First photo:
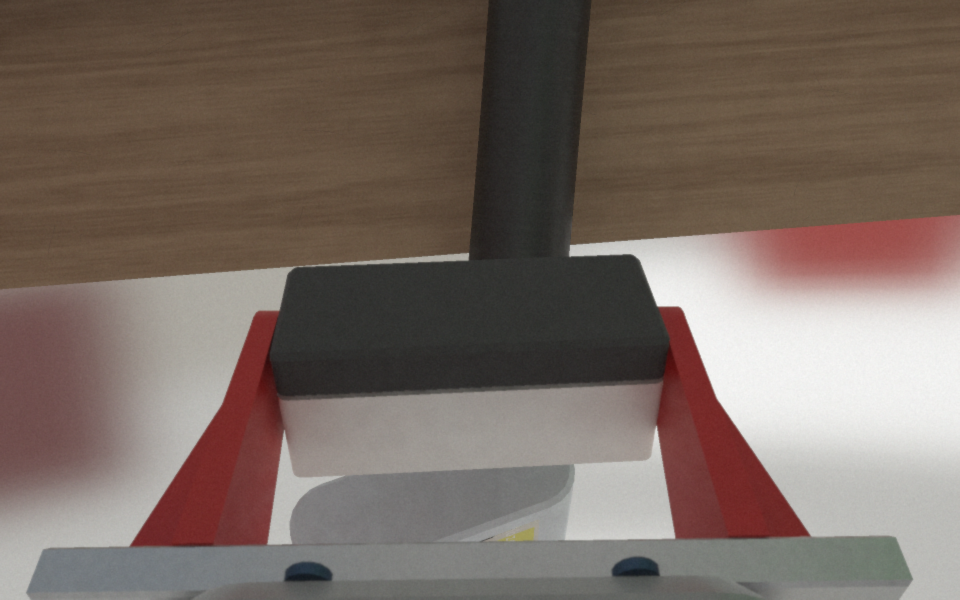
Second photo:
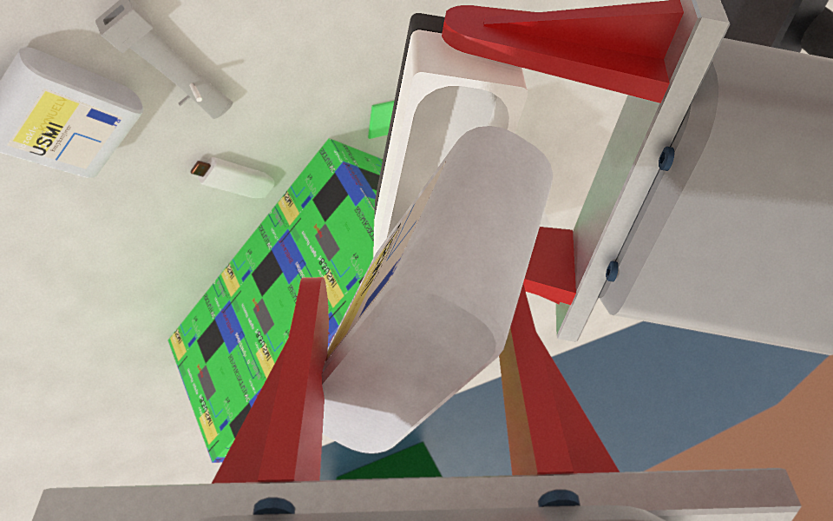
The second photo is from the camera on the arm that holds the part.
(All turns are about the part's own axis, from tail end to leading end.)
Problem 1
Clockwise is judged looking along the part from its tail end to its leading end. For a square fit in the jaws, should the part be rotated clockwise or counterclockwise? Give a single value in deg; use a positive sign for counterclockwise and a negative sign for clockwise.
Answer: 28

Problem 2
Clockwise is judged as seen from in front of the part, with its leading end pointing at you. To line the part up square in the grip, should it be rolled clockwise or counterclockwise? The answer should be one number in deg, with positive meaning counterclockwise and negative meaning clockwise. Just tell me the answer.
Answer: -28

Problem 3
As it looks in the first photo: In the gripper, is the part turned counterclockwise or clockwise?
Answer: Counterclockwise
